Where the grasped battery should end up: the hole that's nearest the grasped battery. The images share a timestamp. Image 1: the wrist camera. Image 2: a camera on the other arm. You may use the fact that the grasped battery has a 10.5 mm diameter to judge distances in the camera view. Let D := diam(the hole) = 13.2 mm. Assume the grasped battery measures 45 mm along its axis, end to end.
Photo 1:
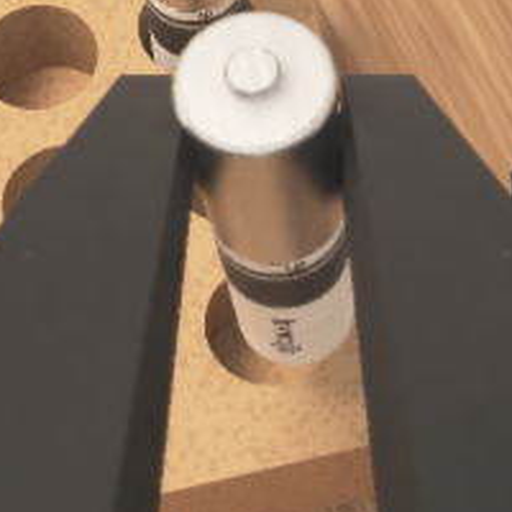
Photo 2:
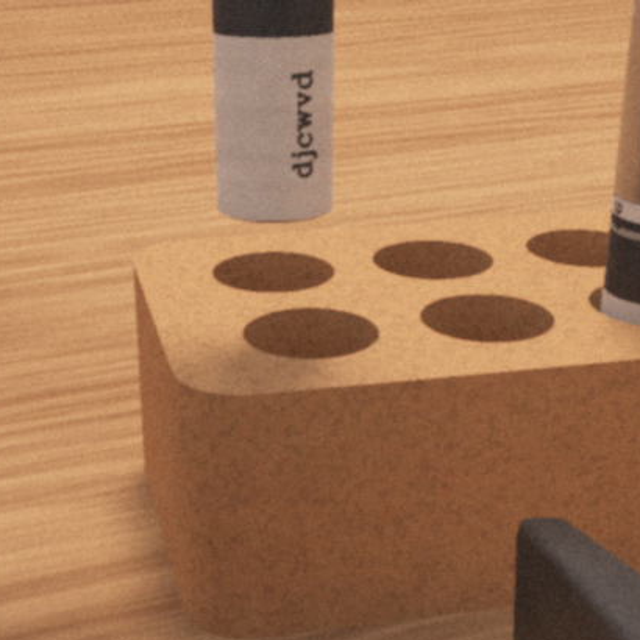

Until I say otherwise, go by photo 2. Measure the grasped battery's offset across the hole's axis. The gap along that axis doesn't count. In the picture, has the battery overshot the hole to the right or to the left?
It has overshot to the left.
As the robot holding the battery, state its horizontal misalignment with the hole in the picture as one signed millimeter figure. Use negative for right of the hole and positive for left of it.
+3.4 mm
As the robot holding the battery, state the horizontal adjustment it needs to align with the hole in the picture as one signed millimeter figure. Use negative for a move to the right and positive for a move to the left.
-3.4 mm
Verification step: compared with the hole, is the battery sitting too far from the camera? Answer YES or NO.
NO
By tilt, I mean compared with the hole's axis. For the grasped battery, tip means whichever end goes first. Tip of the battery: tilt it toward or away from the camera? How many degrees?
Away, 4°
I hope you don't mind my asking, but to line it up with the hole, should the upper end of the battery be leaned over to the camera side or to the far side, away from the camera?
Camera side
